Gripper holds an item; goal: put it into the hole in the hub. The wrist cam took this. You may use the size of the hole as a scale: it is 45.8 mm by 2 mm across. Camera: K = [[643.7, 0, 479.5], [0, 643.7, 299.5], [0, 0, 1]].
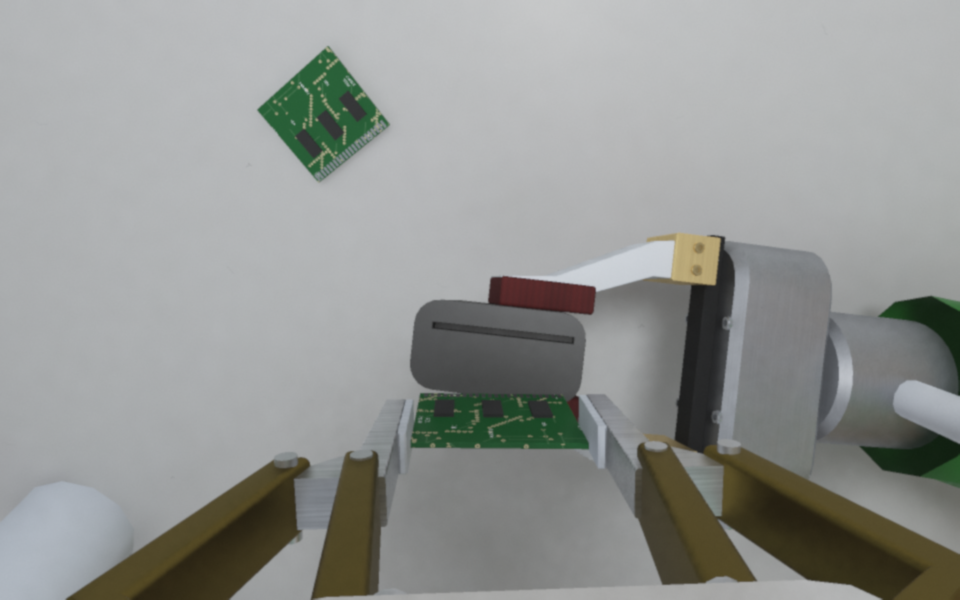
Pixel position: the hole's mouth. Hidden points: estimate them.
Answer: (502, 332)
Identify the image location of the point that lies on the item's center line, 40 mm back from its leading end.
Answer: (499, 442)
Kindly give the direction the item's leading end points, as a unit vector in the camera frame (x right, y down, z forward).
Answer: [-0.03, -0.15, 0.99]
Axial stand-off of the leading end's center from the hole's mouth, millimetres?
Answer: Can't tell exactly when looking along the axis: roughly 0 to 11 mm. A side view would help.
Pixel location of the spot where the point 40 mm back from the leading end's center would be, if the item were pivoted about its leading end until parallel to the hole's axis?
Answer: (482, 418)
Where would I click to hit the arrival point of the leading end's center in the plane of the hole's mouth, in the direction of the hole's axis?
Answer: (492, 394)
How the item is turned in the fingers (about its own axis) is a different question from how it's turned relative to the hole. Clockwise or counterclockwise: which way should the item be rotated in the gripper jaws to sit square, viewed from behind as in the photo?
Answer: Counterclockwise
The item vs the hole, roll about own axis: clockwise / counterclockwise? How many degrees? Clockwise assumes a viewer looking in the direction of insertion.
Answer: counterclockwise, 4.7 degrees
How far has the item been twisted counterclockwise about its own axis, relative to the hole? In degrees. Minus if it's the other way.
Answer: 4.7
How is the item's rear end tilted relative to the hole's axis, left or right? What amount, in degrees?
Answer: right, 6.4 degrees
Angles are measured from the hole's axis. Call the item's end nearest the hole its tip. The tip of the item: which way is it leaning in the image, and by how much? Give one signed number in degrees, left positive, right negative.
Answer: 6.4°
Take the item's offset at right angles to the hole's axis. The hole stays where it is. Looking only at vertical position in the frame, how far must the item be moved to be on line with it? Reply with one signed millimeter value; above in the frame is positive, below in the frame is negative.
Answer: +20 mm
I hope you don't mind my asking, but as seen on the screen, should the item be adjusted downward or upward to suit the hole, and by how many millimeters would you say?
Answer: Upward, 20 mm
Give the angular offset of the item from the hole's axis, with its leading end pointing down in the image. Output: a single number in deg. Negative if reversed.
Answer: -8.8
